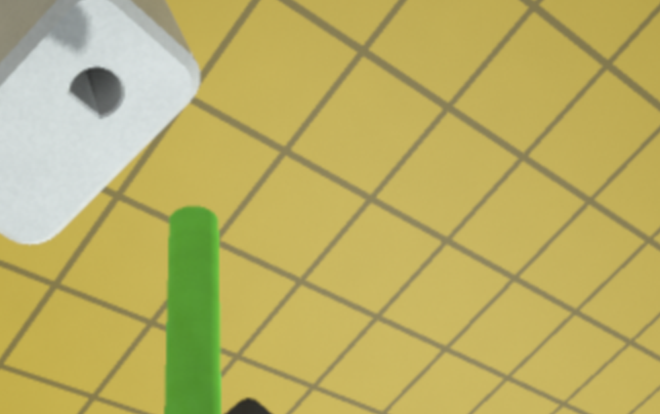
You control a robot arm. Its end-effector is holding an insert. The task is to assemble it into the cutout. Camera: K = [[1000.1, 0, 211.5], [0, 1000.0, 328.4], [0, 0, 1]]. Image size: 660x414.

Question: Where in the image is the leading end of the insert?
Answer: [193, 222]
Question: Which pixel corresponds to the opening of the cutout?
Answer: [96, 93]
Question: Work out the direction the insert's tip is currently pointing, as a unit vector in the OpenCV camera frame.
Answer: [-0.01, -0.82, 0.58]
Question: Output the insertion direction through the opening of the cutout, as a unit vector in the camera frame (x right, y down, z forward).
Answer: [-0.23, -0.64, 0.73]
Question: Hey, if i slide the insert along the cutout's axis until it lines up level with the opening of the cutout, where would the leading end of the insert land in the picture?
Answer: [160, 137]
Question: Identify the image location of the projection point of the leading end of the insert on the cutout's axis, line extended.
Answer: [122, 177]
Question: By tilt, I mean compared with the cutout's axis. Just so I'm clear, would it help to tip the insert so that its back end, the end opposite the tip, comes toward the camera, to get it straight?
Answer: Yes
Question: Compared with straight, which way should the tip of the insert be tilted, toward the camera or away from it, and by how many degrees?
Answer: Away from the camera, 10°
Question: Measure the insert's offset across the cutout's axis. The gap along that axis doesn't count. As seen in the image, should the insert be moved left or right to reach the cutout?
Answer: Left
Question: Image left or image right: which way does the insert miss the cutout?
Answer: Image right
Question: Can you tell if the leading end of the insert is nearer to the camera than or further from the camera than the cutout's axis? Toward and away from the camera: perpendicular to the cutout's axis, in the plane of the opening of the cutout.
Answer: Further
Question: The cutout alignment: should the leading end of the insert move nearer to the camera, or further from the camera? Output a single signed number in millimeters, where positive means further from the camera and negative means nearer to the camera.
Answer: -11.1
